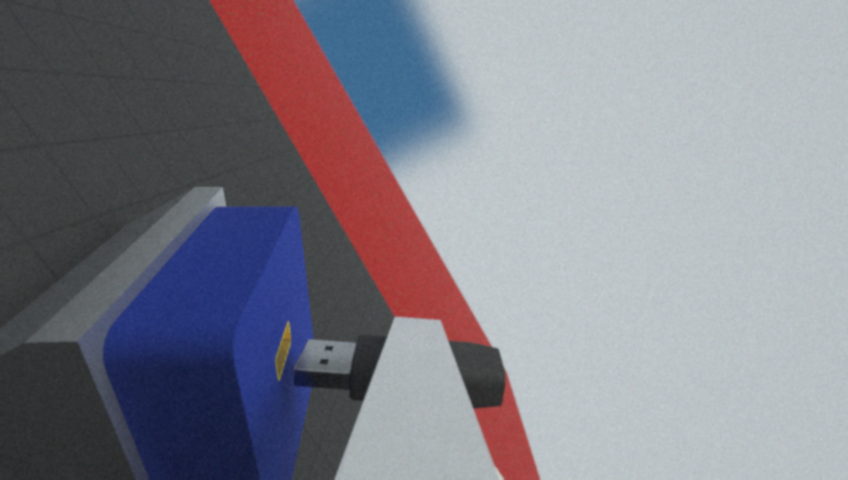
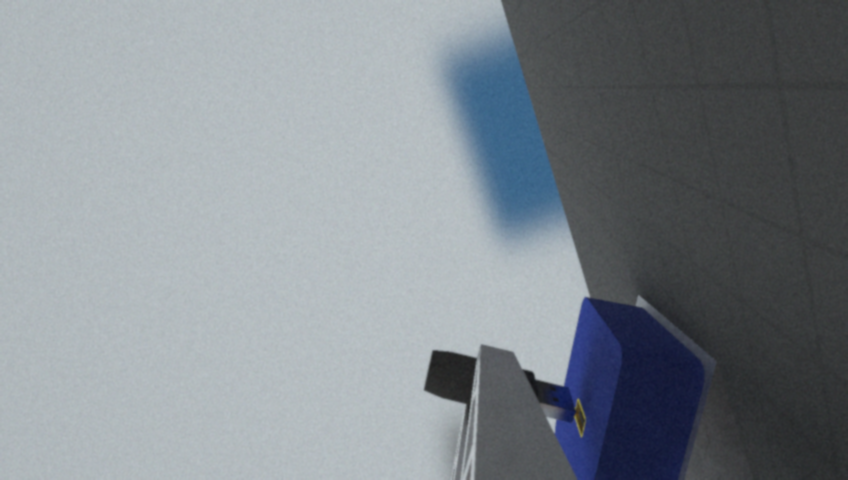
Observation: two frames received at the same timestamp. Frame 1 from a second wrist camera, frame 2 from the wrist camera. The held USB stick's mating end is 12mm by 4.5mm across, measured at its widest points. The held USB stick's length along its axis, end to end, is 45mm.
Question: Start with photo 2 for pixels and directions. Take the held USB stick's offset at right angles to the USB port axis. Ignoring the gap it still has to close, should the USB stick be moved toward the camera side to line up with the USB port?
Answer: No

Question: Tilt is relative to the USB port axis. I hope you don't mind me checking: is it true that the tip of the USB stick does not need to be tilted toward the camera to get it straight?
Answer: No

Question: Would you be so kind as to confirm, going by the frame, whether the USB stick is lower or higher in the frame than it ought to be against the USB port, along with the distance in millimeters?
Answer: Higher, 3.0 mm

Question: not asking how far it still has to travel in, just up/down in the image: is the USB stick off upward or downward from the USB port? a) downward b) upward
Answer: b
